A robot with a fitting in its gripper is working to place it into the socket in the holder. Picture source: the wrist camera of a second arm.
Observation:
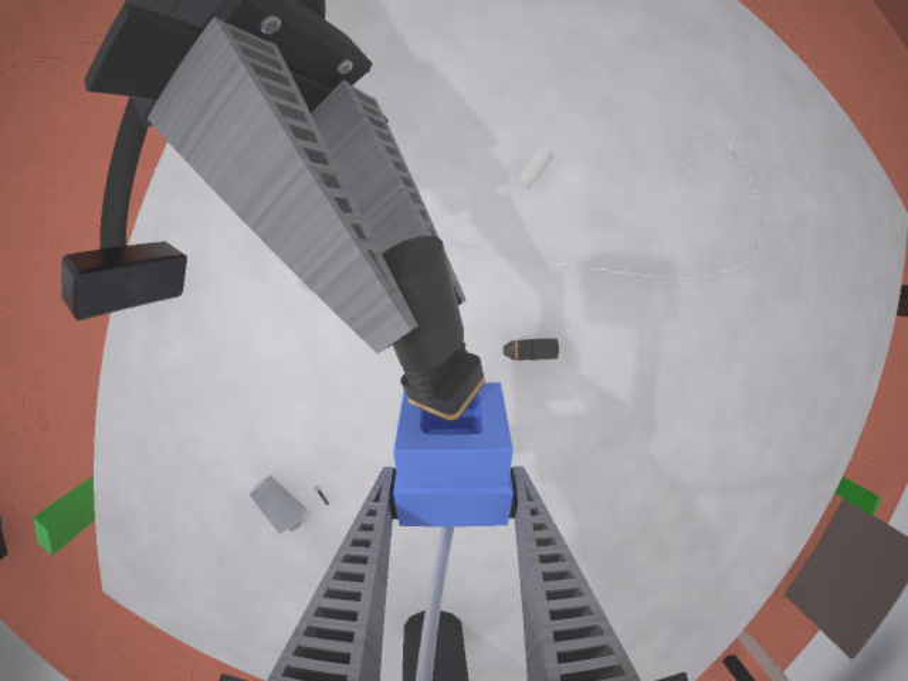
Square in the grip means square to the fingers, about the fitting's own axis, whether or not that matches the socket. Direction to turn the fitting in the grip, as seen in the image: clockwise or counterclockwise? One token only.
counterclockwise

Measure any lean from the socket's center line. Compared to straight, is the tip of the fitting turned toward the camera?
No

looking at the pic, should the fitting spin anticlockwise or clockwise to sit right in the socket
anticlockwise

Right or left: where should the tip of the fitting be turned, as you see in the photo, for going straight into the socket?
left
